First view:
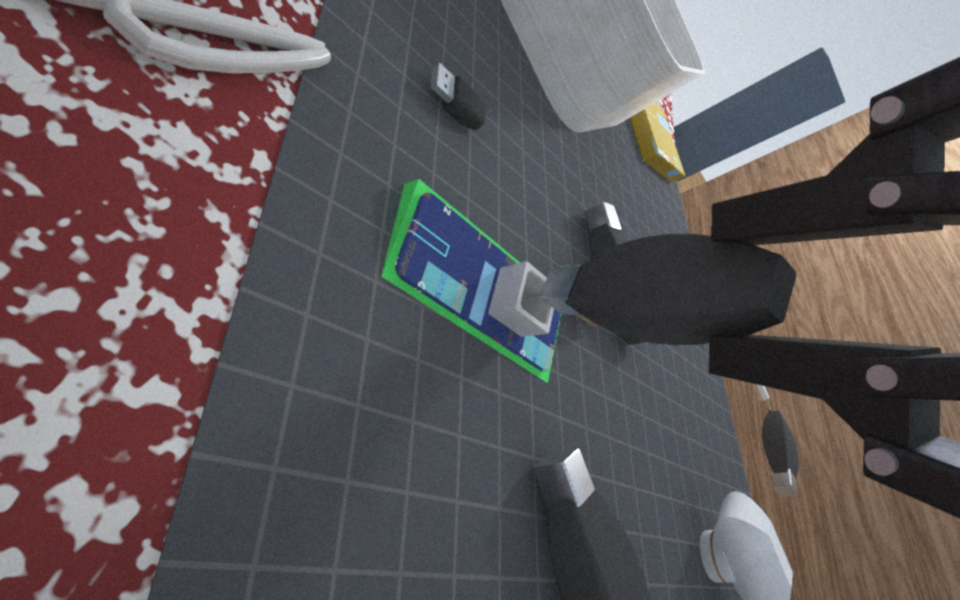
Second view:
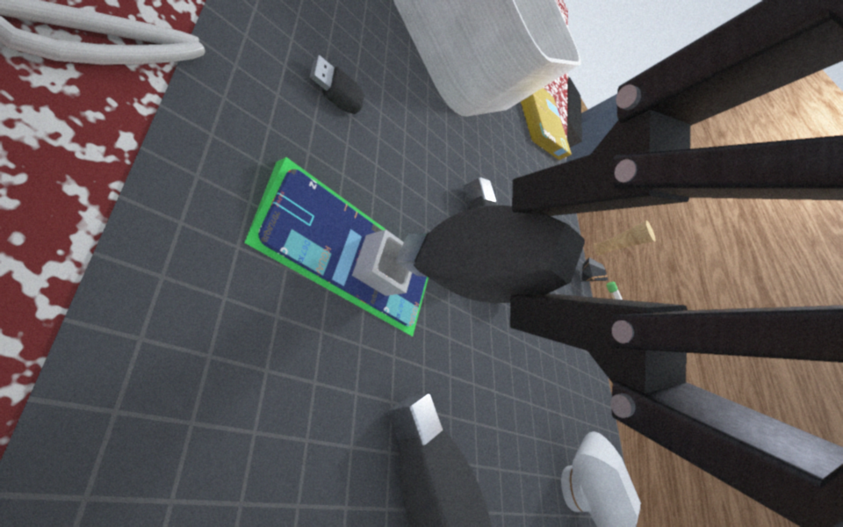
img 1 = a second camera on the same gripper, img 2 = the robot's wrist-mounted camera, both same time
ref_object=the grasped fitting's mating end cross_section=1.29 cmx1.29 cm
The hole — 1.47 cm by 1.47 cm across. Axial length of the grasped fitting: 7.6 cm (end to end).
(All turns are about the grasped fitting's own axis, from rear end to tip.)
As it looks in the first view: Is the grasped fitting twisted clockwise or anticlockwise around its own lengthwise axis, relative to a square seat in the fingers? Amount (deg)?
Clockwise, 27°
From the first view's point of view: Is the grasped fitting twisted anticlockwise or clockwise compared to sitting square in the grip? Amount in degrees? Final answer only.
Clockwise, 27°
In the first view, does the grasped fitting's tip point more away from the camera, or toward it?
Away
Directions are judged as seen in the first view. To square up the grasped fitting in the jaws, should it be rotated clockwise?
No
